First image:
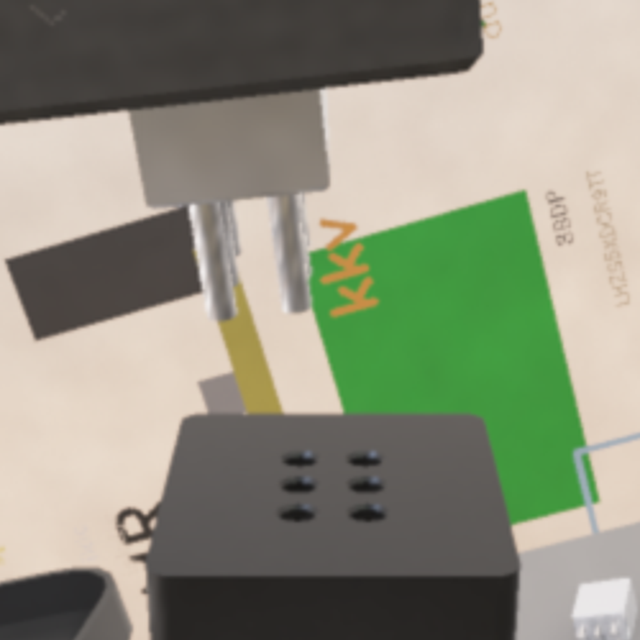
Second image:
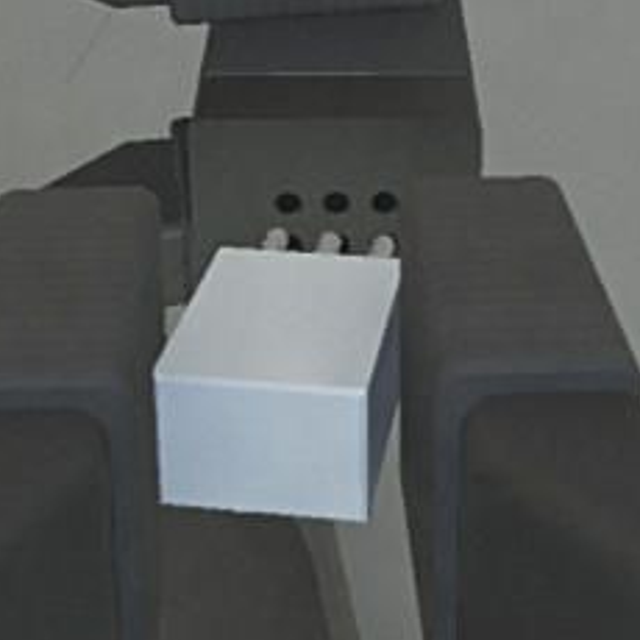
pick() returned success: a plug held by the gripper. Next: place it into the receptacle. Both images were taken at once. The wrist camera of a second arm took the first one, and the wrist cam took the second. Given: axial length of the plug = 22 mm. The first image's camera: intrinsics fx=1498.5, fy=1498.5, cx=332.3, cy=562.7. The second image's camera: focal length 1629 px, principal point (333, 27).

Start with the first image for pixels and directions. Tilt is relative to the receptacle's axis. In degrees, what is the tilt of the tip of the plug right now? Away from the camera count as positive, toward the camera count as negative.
+9°
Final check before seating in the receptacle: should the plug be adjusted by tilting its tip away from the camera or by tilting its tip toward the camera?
It should be adjusted by tilting its tip 9° toward the camera.
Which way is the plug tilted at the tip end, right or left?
Right
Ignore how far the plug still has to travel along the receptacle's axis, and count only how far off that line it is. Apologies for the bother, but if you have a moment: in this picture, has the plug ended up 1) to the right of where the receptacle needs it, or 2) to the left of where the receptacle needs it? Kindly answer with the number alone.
2
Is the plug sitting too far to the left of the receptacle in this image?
Yes
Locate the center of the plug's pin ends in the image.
(261, 279)
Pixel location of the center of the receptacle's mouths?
(332, 484)
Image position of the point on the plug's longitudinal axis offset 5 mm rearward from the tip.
(247, 180)
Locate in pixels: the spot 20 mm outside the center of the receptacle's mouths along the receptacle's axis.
(332, 85)
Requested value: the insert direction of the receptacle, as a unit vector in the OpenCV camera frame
[0.00, 0.90, 0.45]
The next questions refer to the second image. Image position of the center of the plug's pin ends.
(330, 265)
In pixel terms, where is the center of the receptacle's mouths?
(336, 225)
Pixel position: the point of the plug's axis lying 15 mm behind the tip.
(286, 381)
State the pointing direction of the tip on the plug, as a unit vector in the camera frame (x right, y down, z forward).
[0.17, -0.30, 0.94]
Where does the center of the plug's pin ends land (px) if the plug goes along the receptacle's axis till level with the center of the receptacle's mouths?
(332, 183)
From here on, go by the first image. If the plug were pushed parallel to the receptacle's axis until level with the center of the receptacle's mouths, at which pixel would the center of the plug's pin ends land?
(265, 486)
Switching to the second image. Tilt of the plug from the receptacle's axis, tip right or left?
Right
